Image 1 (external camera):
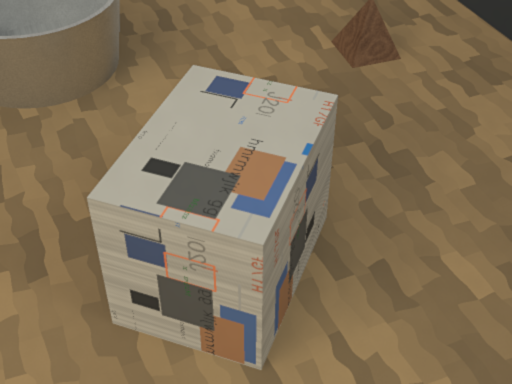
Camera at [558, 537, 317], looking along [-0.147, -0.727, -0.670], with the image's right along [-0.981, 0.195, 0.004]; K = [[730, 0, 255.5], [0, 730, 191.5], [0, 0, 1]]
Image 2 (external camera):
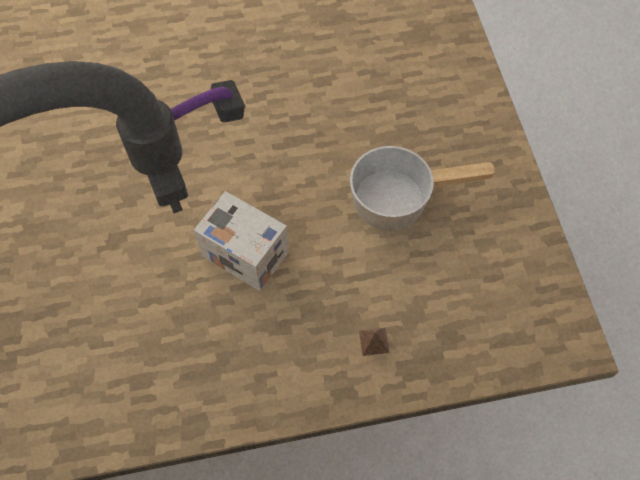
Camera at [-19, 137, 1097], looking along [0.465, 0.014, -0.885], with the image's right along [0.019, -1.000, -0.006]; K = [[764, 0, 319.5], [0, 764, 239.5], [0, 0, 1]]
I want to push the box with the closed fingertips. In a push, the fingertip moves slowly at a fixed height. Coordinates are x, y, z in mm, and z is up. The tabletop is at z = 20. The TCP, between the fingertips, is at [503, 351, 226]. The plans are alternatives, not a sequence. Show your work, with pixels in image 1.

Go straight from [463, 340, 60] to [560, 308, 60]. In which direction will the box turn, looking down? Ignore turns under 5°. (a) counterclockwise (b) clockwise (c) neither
Center of mass: [225, 209]
Path: [375, 299] to [154, 278]
Looking along the push, its line passes 47 mm left of the center of mass.
Pushing on the left turns it clockwise.
Answer: b

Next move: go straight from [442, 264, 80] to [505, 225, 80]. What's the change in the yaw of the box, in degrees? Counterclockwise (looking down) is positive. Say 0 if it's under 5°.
Center of mass: [225, 209]
Path: [371, 155] to [238, 125]
Looking along the push, its line passes 47 mm right of the center of mass.
Pushing on the right turns it counterclockwise.
Answer: 41

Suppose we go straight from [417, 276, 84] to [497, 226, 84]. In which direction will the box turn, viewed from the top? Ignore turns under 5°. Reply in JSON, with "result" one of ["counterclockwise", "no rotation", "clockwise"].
Center of mass: [225, 209]
Path: [427, 157] to [252, 118]
Looking along the push, its line passes 50 mm right of the center of mass.
Pushing on the right turns it counterclockwise.
Answer: {"result": "counterclockwise"}

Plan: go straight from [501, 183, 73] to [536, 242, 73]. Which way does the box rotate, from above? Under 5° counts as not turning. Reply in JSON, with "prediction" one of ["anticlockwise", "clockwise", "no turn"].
Center of mass: [225, 209]
Path: [231, 91] to [186, 161]
Looking along the push, its line passes 28 mm right of the center of mass.
Pushing on the right turns it counterclockwise.
Answer: {"prediction": "anticlockwise"}
